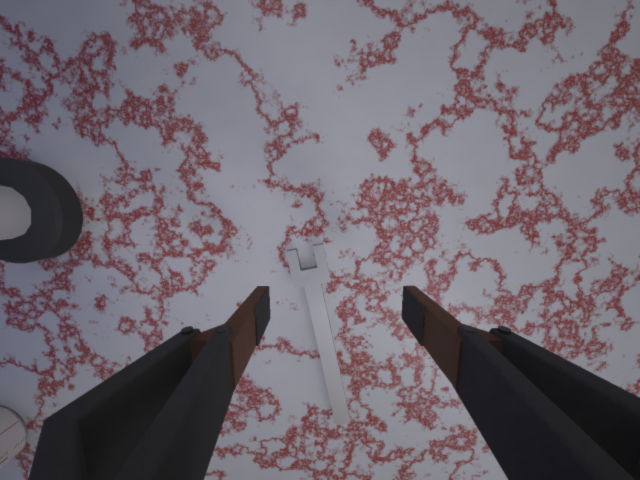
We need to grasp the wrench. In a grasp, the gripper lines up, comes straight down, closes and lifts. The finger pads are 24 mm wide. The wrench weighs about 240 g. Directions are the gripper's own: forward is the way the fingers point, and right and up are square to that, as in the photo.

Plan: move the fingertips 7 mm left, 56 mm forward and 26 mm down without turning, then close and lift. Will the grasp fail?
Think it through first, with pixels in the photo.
Open fingertips: (276, 303) and (372, 303)
Their height above the table: 6 mm
Way in: clear.
The fingers overlap it by 3 mm from their tips.
Width at the pads: 18 mm
Once gripped, the pads press on it head-on.
Weight: about 240 g
Center of mass: (323, 330), 29 mm horizontally from the middle of where it's gripped
The pads can hold that.
Answer: No.
